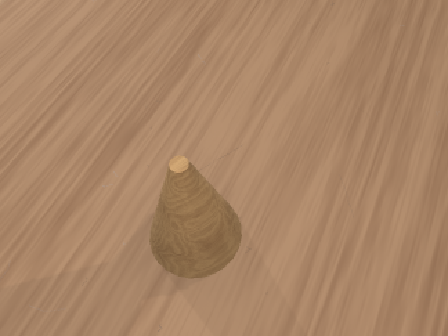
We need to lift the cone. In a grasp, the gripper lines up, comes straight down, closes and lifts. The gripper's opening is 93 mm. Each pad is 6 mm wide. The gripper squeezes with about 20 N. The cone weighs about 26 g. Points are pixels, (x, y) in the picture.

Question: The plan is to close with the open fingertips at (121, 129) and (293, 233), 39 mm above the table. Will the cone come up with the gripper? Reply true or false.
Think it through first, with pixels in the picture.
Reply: Way in: clear.
The fingers overlap it by 11 mm from their tips.
They only catch its edge, so the first finger pushes it aside.
Answer: false
